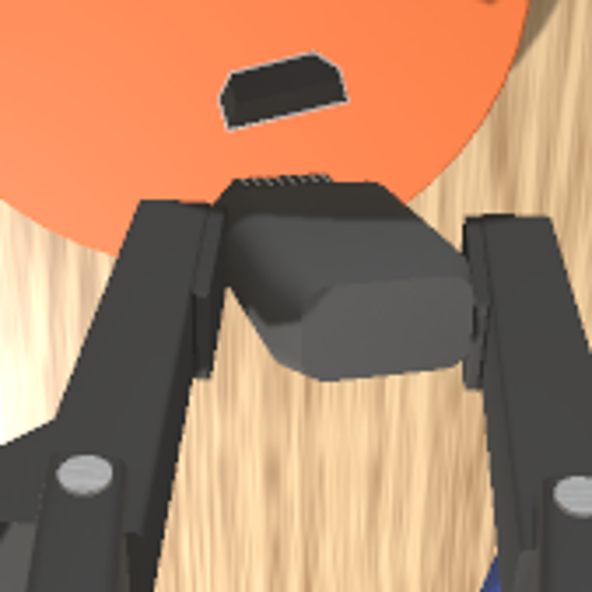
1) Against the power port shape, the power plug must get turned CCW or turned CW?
CCW

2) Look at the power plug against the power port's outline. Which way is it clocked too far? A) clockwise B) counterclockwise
A

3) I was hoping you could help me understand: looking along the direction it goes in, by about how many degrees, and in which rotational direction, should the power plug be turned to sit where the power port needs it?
16.7° counterclockwise

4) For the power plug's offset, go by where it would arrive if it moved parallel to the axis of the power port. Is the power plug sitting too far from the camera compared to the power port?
Yes

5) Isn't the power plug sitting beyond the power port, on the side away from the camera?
Yes

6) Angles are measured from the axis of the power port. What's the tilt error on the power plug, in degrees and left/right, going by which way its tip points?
17.1° left

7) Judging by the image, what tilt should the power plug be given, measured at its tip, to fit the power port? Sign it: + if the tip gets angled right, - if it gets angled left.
17.1°

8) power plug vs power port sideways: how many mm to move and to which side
2.9 mm, left

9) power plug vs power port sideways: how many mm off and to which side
2.9 mm, right

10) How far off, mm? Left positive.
-2.9 mm

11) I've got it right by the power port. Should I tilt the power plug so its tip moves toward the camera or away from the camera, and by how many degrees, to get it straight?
Tip toward the camera, 7.3°

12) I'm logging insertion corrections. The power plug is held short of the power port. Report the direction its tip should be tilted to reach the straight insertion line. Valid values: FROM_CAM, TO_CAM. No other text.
TO_CAM

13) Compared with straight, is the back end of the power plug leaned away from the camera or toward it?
Toward the camera
